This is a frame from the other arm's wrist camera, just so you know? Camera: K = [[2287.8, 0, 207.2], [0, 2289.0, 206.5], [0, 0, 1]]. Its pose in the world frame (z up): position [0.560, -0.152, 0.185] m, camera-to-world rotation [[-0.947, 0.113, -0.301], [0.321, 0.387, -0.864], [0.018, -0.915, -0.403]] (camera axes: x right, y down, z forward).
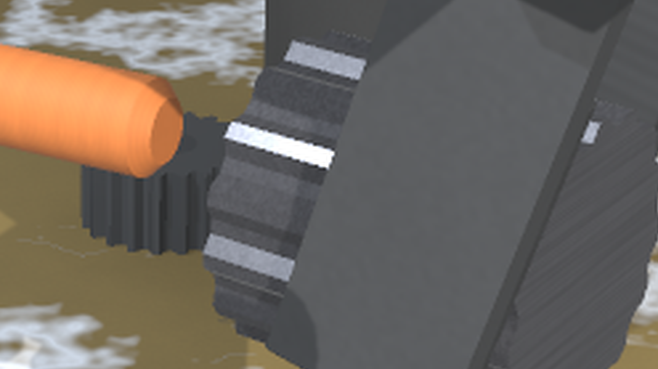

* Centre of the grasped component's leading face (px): (293,185)

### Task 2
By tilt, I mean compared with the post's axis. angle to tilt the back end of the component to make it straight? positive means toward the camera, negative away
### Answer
-5.4°
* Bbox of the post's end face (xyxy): [150, 98, 183, 164]

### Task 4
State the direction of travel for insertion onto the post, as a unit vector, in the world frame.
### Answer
[0.68, -0.73, 0.00]

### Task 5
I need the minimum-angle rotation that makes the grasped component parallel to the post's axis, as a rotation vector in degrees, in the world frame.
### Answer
[1, 1, 6]
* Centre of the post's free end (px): (166,131)
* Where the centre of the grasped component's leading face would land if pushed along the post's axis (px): (138,150)

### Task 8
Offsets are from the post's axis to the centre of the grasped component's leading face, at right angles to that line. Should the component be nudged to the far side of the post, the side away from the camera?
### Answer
Yes

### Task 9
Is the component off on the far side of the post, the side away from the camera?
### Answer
No

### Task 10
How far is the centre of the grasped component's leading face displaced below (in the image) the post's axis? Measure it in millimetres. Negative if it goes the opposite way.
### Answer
1.8

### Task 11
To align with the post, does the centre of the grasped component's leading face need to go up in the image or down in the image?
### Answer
Up
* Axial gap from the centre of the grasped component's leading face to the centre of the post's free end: 12.2 mm

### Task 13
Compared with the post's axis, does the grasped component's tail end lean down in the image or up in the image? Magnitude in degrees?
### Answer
3.8 degrees down

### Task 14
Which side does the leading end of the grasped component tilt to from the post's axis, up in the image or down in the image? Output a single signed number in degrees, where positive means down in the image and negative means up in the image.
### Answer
-3.8
